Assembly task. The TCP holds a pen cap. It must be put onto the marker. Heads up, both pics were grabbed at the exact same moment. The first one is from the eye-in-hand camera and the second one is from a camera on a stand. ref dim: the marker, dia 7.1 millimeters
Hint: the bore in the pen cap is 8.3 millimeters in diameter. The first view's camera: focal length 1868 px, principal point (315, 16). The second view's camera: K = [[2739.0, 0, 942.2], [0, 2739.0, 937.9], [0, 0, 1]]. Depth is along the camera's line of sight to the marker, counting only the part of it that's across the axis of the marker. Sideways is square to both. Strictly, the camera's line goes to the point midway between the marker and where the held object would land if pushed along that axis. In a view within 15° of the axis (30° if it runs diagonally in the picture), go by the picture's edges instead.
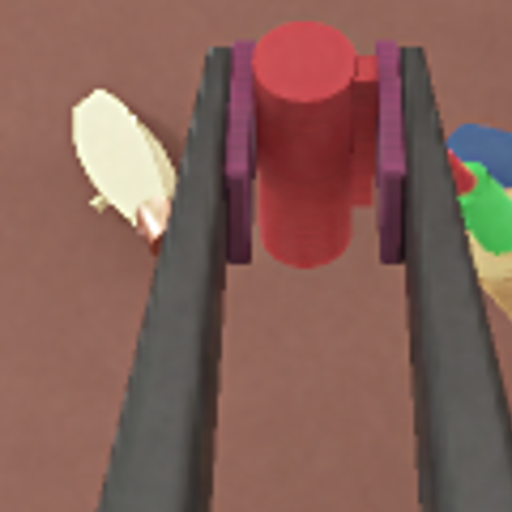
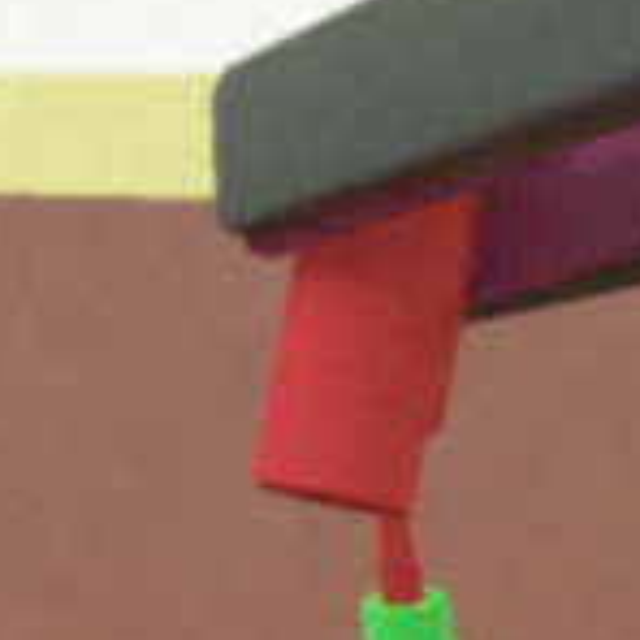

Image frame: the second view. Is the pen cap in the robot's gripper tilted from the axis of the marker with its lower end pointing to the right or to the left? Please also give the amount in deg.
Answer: 19.6° left
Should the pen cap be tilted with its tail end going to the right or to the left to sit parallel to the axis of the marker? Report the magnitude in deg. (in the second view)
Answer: 19.6° left
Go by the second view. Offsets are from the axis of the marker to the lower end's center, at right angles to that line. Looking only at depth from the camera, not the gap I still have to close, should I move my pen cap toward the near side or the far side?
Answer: Toward the far side.
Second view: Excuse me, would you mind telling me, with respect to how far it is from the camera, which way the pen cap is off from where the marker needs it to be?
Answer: Too near the camera
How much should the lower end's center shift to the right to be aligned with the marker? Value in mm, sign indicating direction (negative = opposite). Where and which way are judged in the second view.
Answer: 4.0
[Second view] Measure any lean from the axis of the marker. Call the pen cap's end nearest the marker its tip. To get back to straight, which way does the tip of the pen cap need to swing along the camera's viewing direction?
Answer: Away from the camera
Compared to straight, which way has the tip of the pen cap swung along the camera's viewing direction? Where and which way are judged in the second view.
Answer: Toward the camera
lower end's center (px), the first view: (305, 230)
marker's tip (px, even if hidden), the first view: (436, 149)
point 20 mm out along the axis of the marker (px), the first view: (361, 58)
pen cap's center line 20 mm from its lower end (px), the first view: (305, 128)
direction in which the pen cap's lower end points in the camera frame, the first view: [0.00, 0.66, 0.76]
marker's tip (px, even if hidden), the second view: (388, 499)
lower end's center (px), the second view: (332, 502)
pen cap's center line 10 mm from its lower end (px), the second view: (359, 358)
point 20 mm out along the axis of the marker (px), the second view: (346, 232)
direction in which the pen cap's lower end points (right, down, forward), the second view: [-0.19, 0.98, 0.04]
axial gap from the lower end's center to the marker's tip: 5.4 mm
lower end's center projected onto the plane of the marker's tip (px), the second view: (344, 577)
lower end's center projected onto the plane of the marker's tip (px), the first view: (327, 252)
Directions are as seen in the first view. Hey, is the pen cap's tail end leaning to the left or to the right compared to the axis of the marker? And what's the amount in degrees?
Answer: 23.9° right
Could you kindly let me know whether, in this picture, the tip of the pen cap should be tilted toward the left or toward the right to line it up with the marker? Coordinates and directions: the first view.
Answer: The tip should be tilted toward the right.
